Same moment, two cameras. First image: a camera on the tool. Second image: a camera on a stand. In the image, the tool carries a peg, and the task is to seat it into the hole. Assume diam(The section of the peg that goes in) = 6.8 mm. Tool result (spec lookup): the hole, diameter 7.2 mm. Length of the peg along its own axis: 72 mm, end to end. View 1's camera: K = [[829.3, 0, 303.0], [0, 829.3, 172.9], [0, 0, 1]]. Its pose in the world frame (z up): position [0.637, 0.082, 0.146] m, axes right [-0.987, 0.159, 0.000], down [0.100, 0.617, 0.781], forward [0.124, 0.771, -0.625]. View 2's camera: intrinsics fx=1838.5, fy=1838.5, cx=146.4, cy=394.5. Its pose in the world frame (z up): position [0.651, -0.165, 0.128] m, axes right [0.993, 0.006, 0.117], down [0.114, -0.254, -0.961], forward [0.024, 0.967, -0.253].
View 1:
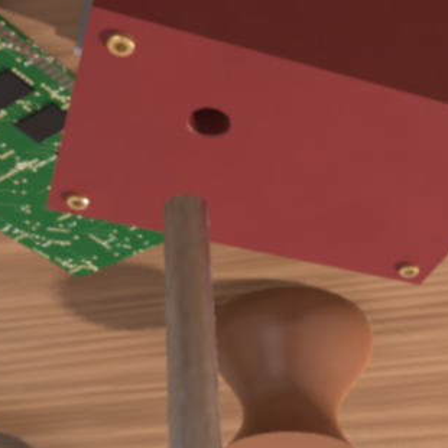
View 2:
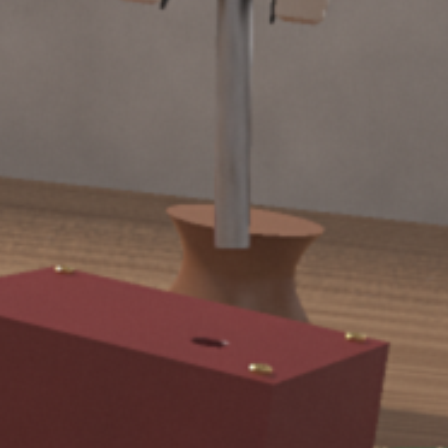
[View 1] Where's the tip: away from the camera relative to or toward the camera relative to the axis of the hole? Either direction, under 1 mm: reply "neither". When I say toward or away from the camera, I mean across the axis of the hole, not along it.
toward

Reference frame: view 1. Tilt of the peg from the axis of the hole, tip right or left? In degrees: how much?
left, 7°

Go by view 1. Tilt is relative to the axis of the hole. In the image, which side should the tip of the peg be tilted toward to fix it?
Right

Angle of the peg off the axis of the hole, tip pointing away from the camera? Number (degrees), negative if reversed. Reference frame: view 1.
0
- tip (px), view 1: (185, 206)
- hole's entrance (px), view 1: (208, 123)
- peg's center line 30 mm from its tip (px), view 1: (193, 389)
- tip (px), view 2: (231, 246)
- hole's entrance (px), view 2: (210, 342)
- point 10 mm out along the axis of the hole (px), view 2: (216, 292)
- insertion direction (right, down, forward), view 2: [-0.12, 0.96, 0.25]
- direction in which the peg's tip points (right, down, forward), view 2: [0.00, 0.98, 0.21]
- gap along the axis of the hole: 19.8 mm
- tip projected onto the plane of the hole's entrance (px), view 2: (218, 346)
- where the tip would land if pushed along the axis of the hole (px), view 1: (195, 113)

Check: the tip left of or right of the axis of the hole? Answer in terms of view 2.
right

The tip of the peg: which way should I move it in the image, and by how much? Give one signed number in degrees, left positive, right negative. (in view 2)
7°

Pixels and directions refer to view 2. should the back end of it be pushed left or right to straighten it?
right

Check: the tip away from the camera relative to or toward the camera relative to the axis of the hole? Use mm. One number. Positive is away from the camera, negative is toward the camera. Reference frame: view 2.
-2.8

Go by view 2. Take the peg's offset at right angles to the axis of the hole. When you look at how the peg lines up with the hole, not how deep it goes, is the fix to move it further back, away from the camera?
Yes
